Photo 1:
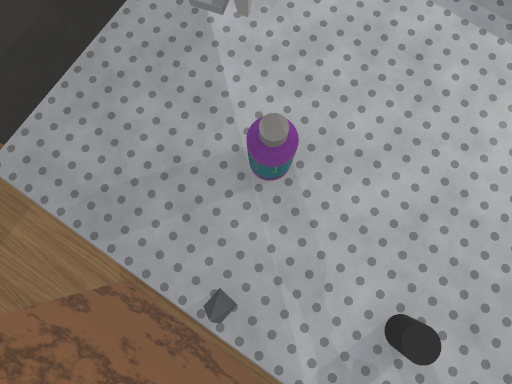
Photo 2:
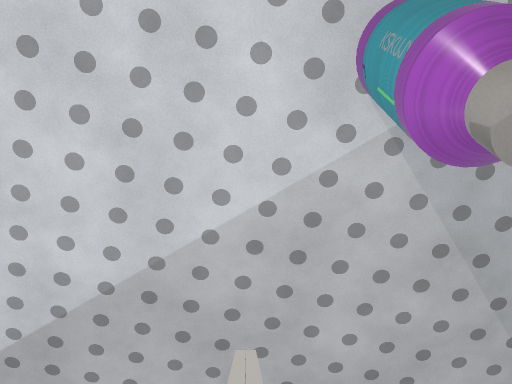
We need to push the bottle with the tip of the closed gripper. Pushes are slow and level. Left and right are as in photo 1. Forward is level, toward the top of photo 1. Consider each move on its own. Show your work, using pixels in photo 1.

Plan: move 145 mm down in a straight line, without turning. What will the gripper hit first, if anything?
Path of the gripper's tip: (244, 14) to (249, 95)
Height above the table: 140 mm to -5 mm
After 141 mm, a finger hits the table at (252, 95).
Answer: The table

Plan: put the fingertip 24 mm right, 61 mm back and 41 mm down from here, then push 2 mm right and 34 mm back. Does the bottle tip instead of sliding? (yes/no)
Center of mass: (271, 148)
Path: (270, 100) to (273, 134)
The push is 99 mm up, and the edge of the base is 27 mm past the center of mass.
Tipping takes table friction over about 0.3, and most tables have more.
Answer: yes

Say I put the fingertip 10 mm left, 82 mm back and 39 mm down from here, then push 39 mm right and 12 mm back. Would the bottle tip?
Center of mass: (271, 148)
Path: (235, 119) to (276, 131)
The push is 101 mm up, and the edge of the base is 27 mm past the center of mass.
Tipping takes table friction over about 0.3, and most tables have more.
Answer: Yes

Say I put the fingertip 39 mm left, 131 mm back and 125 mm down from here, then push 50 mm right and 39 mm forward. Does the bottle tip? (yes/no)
Center of mass: (271, 148)
Path: (217, 187) to (257, 156)
The push is 15 mm up, and the edge of the base is 27 mm past the center of mass.
Tipping takes table friction over about 1.8, and most tables have less.
Answer: no
